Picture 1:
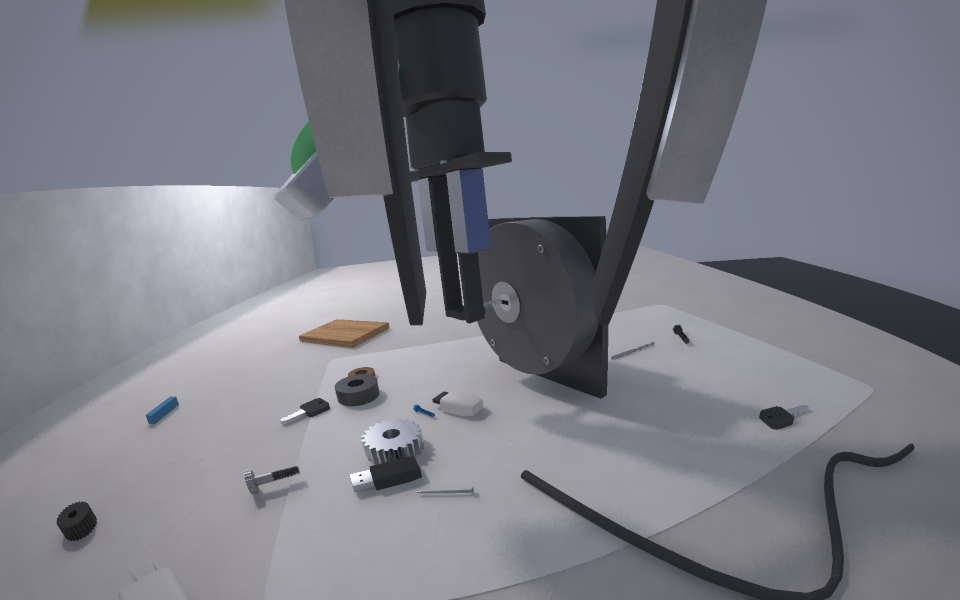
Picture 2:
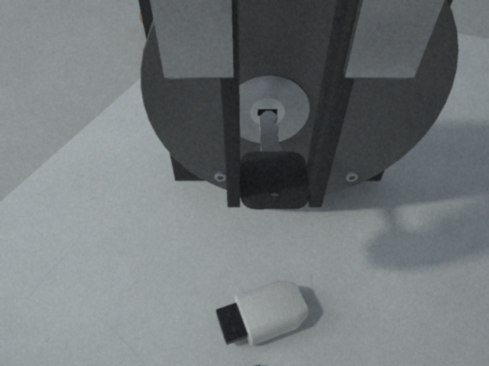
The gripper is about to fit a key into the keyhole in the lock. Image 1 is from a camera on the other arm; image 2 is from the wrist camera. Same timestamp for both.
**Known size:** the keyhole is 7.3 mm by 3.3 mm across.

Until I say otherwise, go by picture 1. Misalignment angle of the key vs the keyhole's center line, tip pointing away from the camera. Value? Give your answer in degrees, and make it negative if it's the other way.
0

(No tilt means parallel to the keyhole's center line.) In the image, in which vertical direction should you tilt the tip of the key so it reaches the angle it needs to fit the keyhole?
Down

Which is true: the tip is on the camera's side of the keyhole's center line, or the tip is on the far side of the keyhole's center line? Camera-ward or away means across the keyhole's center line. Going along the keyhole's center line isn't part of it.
camera's side

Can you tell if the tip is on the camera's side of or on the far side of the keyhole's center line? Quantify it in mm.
0.7 mm to the camera's side
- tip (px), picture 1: (501, 300)
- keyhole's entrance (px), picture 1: (505, 302)
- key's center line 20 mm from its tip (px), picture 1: (480, 307)
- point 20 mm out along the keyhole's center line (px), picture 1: (483, 308)
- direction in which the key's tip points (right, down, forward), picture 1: [0.78, -0.24, 0.58]
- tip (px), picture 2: (268, 113)
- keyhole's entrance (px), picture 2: (267, 112)
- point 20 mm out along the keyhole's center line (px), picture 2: (269, 149)
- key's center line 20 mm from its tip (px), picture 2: (271, 153)
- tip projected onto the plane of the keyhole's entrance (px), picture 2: (268, 108)
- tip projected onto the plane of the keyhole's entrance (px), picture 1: (505, 299)
